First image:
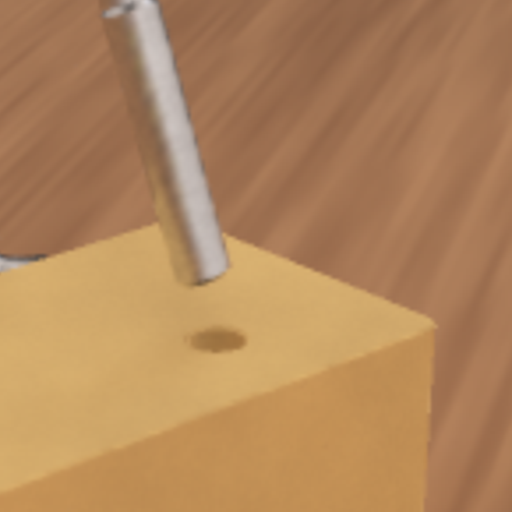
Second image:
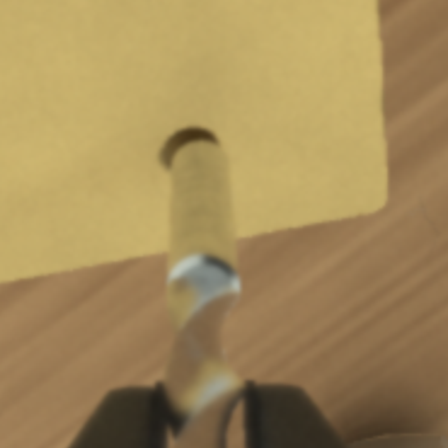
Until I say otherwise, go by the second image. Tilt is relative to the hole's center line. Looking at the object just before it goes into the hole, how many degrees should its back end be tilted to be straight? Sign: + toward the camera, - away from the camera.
-17°

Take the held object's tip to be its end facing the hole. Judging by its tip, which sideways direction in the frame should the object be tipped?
Left

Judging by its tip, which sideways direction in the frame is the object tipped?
Right

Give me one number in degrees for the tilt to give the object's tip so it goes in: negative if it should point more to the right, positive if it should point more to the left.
+5°

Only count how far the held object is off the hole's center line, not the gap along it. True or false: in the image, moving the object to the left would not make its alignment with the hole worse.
True

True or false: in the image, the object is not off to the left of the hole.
True

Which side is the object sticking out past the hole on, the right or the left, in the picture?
right

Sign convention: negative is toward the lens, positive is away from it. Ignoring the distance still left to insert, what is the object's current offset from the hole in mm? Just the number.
-2.7

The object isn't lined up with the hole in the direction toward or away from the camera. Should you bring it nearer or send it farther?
Farther

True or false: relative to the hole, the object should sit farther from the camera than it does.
True
